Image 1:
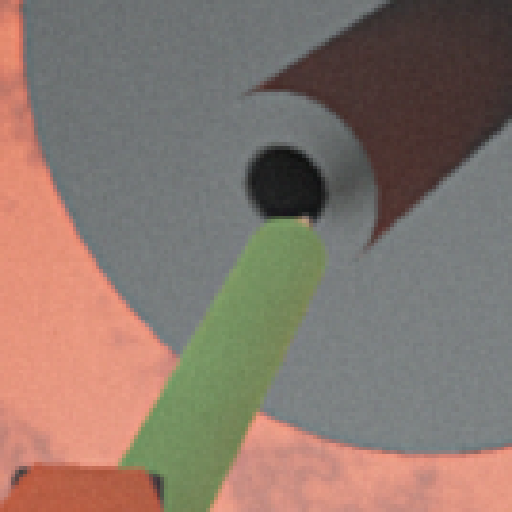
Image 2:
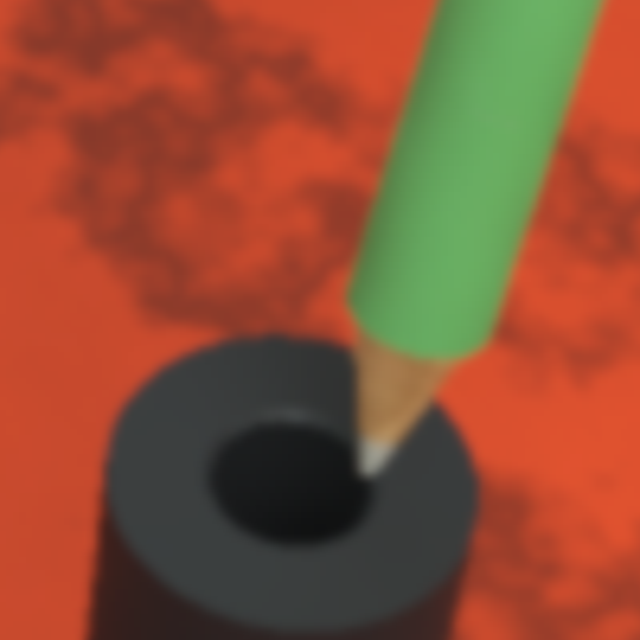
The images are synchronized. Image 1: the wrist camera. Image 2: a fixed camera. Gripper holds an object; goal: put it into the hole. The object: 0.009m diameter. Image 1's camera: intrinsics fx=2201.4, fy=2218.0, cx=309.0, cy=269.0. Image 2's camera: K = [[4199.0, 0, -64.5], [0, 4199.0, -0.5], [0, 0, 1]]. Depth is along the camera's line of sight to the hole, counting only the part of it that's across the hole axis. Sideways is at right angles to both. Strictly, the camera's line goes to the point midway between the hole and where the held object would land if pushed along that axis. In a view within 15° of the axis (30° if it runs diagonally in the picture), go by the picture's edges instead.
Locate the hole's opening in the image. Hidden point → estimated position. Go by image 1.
[285, 188]
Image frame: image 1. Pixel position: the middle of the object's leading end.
[305, 221]
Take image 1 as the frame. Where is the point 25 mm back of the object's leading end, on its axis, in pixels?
[265, 298]
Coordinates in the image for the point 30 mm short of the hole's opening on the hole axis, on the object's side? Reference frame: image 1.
[163, 281]
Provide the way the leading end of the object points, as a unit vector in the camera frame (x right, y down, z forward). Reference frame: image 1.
[0.17, -0.34, 0.92]
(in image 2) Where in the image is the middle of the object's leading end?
[367, 469]
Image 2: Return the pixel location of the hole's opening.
[292, 477]
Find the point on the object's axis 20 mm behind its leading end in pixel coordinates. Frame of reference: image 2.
[451, 210]
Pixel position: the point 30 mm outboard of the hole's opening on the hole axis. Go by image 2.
[345, 146]
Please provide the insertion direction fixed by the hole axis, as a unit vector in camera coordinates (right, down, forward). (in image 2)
[-0.04, 0.71, 0.71]
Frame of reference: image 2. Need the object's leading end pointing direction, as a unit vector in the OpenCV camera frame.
[-0.19, 0.82, 0.53]
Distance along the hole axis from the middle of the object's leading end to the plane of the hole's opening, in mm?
1 mm
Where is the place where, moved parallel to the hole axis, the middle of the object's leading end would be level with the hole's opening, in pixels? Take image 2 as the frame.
[365, 481]
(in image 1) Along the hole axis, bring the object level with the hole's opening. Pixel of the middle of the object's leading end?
[310, 218]
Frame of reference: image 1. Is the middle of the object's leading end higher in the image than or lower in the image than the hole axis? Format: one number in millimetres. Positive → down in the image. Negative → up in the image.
5
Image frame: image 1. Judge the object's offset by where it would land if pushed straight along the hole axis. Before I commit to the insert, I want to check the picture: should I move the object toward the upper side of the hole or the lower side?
Move it toward the upper side in the picture.
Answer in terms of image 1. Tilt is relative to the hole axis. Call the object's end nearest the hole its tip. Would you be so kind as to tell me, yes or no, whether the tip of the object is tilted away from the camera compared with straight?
Yes
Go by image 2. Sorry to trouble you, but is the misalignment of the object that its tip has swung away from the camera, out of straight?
No
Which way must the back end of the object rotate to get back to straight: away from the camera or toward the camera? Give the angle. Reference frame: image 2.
Toward the camera, 14°
